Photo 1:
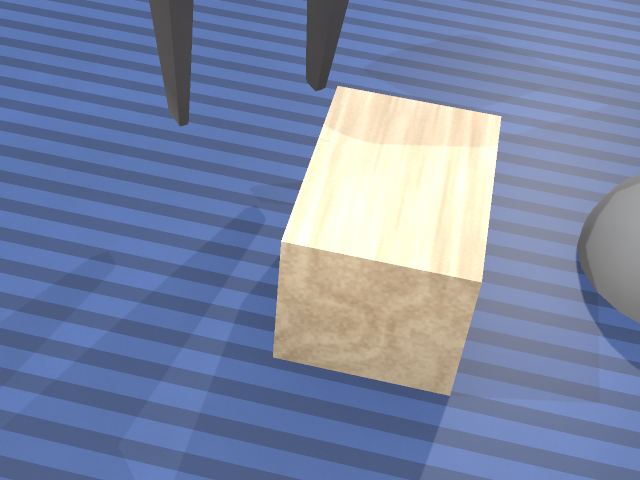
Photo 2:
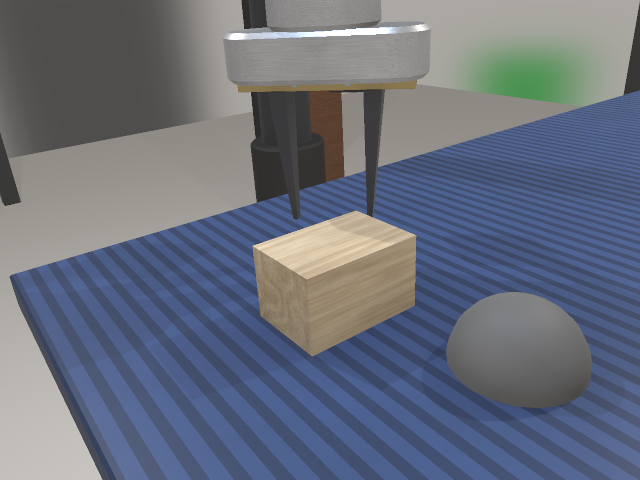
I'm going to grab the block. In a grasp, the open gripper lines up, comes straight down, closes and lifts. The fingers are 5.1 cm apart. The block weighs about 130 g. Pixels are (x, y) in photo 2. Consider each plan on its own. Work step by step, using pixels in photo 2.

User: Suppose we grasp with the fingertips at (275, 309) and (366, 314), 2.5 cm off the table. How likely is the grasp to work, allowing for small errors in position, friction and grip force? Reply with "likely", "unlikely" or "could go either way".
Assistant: Way in: clear.
The fingers overlap it by 2.4 cm from their tips.
They meet a corner or a slope.
That's too steep for friction to hold.
Answer: unlikely

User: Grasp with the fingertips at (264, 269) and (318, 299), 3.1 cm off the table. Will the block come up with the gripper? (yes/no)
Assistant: Way in: a finger hits the block at (320, 268).
Answer: no
